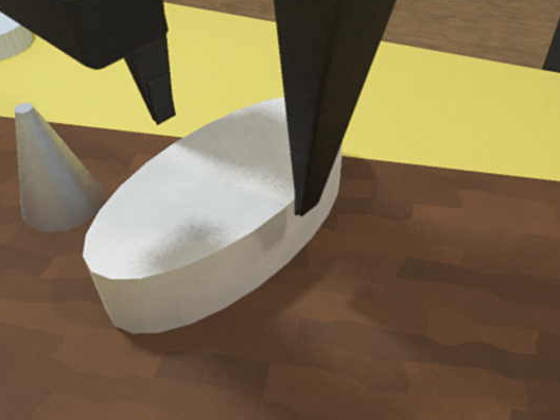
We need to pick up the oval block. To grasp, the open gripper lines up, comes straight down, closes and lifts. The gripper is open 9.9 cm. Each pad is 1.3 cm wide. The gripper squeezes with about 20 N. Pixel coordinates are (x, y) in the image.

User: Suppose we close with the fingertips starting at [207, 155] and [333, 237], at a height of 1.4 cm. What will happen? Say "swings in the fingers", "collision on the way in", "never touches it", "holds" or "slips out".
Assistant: holds
